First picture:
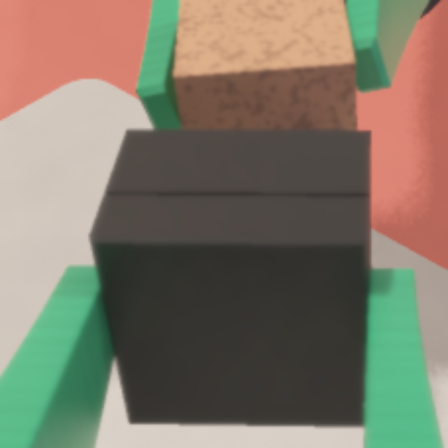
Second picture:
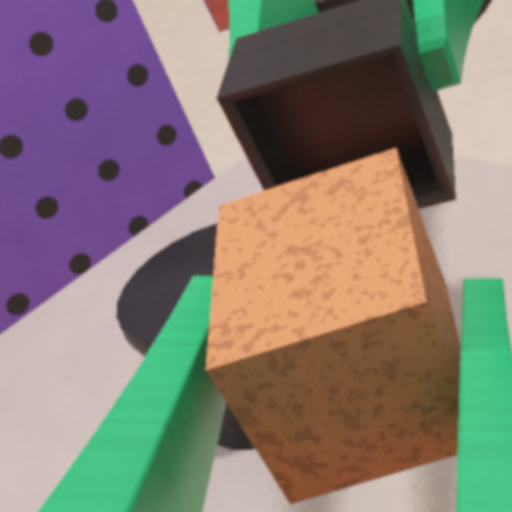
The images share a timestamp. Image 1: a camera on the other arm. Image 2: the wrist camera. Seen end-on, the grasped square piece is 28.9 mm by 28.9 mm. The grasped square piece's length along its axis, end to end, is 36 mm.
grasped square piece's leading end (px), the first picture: (272, 145)
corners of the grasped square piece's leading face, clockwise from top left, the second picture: (219, 205), (395, 148), (446, 284), (287, 333)
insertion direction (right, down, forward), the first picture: [-0.03, 0.61, -0.79]

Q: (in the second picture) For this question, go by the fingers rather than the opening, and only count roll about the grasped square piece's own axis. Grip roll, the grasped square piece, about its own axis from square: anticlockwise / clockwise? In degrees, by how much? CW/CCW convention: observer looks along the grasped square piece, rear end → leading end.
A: anticlockwise, 15°

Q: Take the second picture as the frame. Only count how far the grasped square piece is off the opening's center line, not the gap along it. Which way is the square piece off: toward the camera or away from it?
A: Away from the camera, 2 mm.

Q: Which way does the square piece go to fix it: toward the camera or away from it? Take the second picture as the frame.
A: Toward the camera, 2 mm.
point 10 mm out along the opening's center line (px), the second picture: (337, 182)
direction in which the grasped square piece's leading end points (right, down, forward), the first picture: [0.09, 0.60, -0.80]
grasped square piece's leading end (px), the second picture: (338, 246)
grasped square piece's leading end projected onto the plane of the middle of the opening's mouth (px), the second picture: (346, 162)
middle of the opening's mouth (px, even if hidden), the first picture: (256, 225)
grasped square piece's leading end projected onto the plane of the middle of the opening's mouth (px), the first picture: (257, 239)
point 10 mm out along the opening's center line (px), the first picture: (263, 185)

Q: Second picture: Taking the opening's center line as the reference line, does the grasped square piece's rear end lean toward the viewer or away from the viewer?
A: toward

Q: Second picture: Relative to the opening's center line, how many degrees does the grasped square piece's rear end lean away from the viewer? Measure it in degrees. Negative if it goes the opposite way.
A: -2
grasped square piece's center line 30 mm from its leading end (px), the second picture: (350, 376)

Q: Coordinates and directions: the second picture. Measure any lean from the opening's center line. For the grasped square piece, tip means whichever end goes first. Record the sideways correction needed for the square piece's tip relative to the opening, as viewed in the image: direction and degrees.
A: Right, 7°

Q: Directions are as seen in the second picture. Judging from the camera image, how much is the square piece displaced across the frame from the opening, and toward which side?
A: 1 mm toward the right
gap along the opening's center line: 25 mm
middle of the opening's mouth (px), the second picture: (340, 151)
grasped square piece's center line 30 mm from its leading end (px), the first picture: (267, 57)

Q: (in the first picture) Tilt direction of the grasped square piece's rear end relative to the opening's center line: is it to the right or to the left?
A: left

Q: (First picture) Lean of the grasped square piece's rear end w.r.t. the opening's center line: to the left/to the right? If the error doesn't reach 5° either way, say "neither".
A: left
